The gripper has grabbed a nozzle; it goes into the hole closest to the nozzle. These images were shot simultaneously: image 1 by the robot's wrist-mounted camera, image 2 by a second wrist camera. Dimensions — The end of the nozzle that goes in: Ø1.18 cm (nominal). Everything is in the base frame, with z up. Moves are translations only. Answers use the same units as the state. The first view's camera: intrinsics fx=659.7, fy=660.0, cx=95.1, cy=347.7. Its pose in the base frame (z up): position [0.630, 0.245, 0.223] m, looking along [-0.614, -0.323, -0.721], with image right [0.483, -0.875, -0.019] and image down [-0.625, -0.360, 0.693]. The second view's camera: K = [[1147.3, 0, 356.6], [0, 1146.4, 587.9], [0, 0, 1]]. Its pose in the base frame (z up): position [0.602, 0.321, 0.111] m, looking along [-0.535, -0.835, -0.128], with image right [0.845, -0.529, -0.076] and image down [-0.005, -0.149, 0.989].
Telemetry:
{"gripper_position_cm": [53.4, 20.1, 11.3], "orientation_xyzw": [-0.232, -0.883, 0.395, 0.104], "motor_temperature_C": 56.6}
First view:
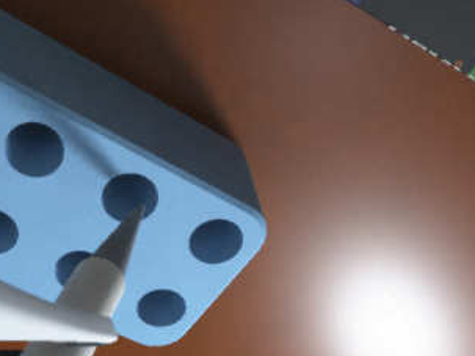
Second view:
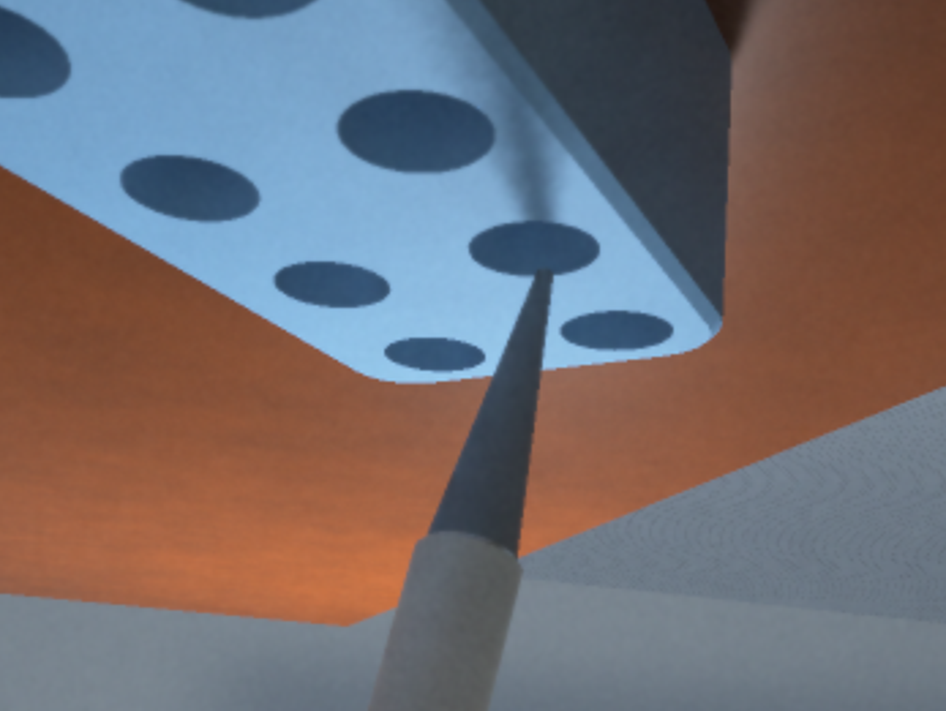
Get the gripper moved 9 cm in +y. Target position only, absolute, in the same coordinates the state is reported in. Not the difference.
[53.4, 29.1, 11.3]

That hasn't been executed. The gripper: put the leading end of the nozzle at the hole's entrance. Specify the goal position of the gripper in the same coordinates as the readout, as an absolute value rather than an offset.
[53.4, 20.5, 11.1]
